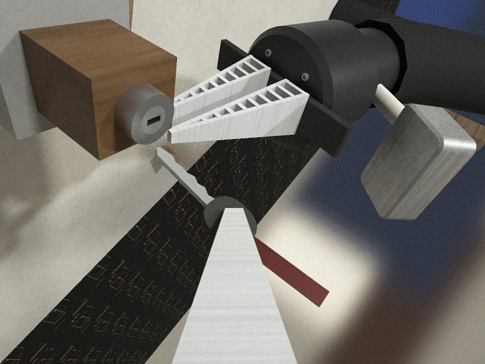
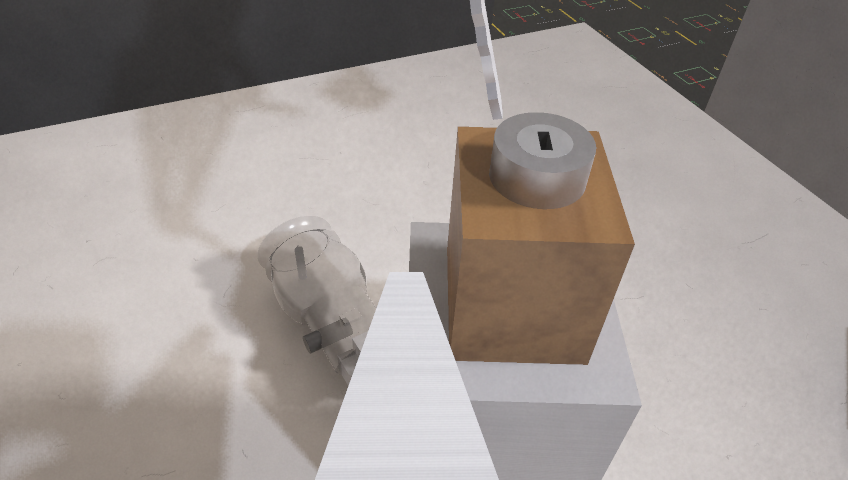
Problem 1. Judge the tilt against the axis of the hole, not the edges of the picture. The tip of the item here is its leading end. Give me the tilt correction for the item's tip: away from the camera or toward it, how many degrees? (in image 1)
Away from the camera, 12°
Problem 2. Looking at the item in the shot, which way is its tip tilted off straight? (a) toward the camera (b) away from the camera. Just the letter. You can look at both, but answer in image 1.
a
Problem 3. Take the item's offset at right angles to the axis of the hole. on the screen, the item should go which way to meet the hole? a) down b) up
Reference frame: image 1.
b
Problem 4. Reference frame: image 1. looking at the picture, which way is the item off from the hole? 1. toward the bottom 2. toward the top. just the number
1
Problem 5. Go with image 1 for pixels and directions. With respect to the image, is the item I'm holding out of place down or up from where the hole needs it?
down
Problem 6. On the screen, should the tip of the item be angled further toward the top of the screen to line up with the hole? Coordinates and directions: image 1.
No
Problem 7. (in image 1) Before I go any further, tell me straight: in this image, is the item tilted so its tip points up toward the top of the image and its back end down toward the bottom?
Yes
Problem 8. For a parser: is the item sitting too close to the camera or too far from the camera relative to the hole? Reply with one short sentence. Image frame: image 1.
It is too far from the camera.
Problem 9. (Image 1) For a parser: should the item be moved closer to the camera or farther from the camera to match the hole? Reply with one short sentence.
It should be moved closer to the camera.
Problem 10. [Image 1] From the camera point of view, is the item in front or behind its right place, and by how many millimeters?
Behind, 6.5 mm
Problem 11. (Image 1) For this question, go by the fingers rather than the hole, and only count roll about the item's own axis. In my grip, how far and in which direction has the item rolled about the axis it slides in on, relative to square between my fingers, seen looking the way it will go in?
5° clockwise
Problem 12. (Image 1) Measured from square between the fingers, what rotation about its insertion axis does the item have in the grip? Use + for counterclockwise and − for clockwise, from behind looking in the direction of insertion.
-5°
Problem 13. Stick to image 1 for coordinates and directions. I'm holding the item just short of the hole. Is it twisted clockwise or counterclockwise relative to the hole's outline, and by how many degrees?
Clockwise, 6 degrees.
